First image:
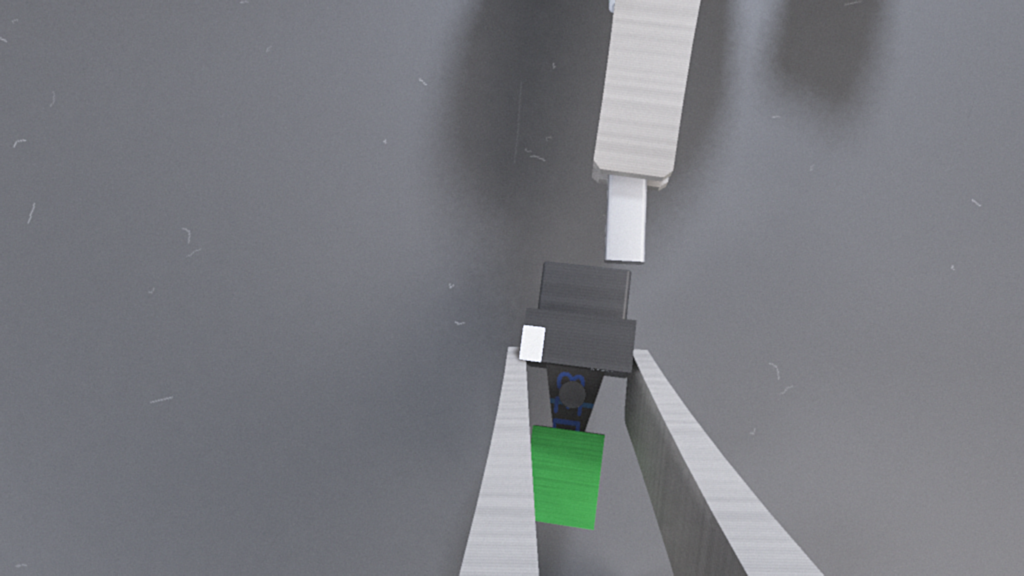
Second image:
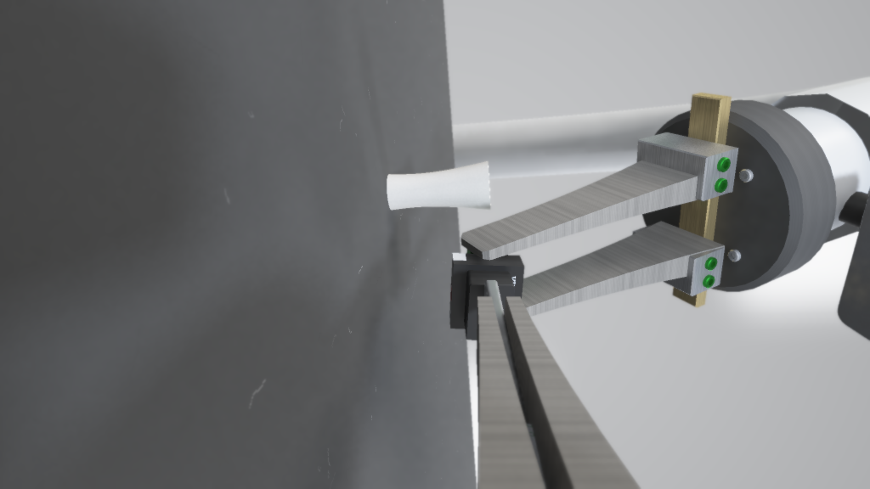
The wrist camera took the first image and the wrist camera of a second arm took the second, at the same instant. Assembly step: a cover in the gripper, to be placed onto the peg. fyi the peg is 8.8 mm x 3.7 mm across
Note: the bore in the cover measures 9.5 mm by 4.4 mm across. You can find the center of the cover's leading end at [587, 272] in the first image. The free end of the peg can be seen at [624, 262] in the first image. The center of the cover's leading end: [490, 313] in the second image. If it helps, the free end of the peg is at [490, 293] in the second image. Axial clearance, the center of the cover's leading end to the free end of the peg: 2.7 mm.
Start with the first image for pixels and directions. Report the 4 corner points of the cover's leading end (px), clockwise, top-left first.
[543, 260], [632, 269], [628, 282], [547, 273]

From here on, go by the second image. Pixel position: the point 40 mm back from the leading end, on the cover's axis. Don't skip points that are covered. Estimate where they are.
[479, 266]

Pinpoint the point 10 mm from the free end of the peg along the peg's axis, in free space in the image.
[487, 278]

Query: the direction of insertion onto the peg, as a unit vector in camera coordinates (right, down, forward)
[0.00, 0.37, -0.93]

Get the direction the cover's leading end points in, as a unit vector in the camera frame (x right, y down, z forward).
[0.01, 0.31, -0.95]

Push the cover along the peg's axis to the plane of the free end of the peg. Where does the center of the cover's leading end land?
[490, 317]

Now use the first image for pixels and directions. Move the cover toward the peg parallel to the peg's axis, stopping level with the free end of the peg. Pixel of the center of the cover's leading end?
[587, 260]

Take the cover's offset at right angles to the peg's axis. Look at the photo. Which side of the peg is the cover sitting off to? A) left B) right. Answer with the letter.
A

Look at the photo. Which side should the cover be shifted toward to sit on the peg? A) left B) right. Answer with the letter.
B

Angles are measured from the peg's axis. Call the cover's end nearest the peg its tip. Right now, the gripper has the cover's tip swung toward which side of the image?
Right

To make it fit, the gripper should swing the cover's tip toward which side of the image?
Left

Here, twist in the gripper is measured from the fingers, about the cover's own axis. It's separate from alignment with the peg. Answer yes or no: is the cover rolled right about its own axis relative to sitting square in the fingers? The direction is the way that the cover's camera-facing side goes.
No
